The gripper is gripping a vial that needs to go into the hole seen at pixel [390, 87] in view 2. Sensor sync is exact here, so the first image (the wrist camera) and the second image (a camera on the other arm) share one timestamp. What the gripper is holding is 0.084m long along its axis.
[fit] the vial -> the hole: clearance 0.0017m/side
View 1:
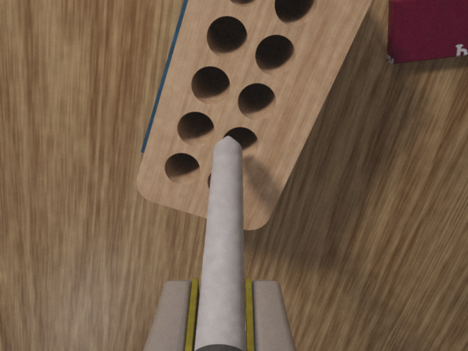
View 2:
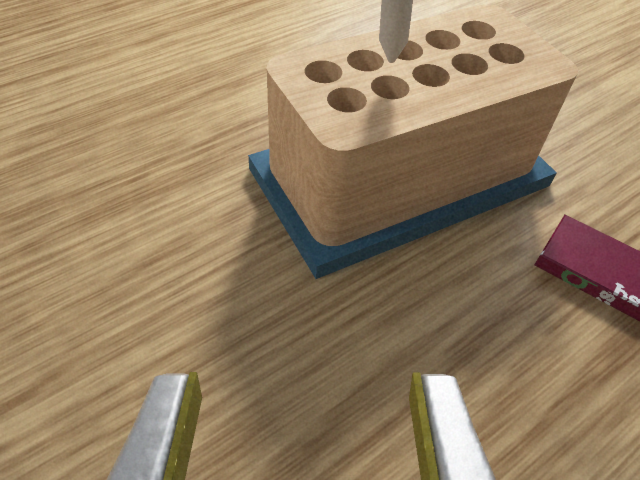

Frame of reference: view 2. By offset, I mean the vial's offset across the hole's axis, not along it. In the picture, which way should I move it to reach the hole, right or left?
right
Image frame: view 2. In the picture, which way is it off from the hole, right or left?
left
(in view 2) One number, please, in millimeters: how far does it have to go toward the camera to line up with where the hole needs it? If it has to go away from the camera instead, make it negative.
+5.6 mm
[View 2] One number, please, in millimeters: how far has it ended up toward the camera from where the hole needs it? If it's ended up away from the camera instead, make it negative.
-5.6 mm
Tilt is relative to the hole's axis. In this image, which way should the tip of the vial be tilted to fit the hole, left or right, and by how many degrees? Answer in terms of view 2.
Left, 3 degrees
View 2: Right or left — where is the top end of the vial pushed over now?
It is pushed over to the left.
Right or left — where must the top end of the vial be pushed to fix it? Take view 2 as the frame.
It must be pushed to the right.
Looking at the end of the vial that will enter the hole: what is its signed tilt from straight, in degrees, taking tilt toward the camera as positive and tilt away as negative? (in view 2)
-5°
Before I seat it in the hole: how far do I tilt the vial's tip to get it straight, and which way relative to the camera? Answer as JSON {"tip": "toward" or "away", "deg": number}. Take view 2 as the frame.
{"tip": "toward", "deg": 5}
